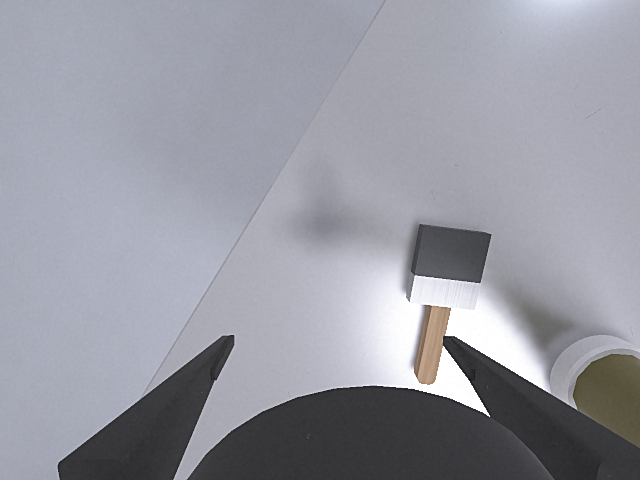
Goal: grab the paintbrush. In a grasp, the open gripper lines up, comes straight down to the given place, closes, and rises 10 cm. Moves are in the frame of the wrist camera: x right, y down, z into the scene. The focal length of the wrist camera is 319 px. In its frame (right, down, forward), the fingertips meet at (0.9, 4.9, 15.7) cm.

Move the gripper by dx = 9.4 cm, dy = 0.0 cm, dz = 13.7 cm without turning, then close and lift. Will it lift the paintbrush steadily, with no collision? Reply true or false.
true

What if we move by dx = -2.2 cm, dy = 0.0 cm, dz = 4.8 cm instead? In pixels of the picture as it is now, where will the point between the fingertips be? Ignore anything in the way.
(299, 316)

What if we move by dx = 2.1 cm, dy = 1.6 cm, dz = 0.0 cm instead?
(381, 371)

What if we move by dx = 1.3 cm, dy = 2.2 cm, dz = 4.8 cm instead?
(354, 351)

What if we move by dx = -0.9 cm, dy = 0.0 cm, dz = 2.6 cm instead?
(319, 325)

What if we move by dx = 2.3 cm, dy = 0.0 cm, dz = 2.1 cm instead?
(377, 328)

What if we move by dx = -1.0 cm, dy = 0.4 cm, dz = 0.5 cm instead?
(317, 344)

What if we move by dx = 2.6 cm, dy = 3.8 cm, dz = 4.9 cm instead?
(373, 375)

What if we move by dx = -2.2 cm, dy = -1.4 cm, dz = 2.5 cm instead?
(297, 301)
